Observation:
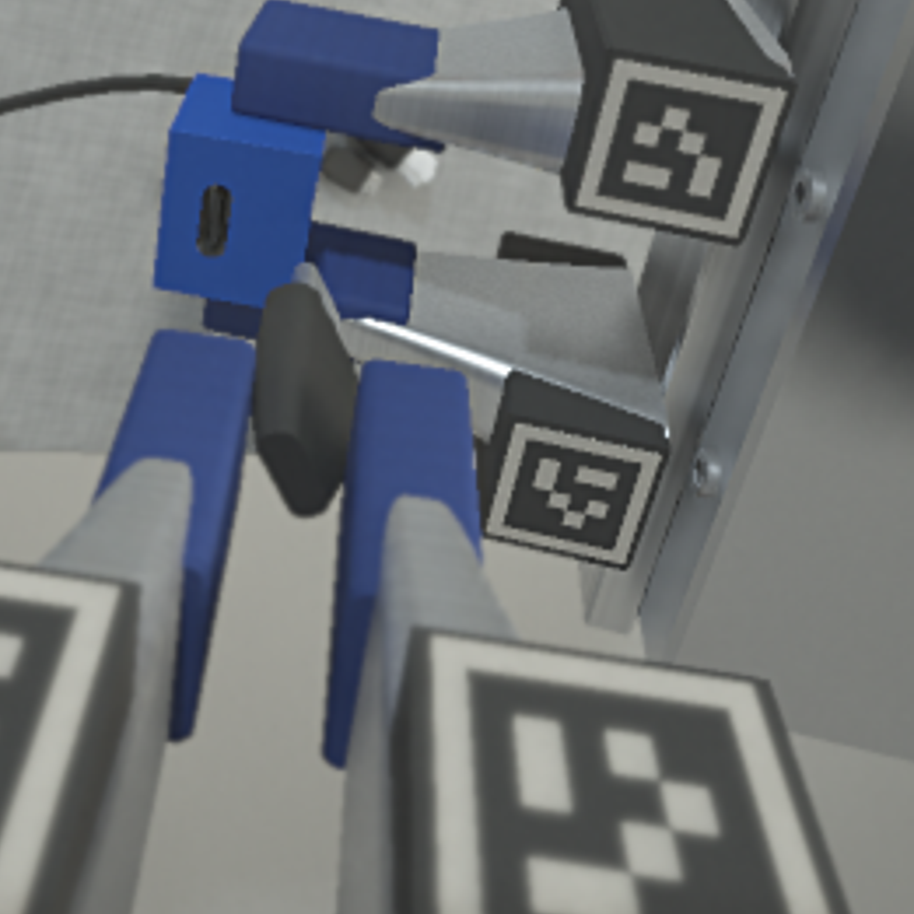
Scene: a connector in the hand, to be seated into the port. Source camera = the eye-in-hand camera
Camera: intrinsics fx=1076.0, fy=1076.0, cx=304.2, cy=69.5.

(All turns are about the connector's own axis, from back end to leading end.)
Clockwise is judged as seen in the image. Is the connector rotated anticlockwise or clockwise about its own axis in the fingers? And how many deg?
Anticlockwise, 30°
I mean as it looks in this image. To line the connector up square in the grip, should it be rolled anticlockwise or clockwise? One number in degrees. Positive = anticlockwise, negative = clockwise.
-30
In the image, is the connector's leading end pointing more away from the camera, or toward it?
Away
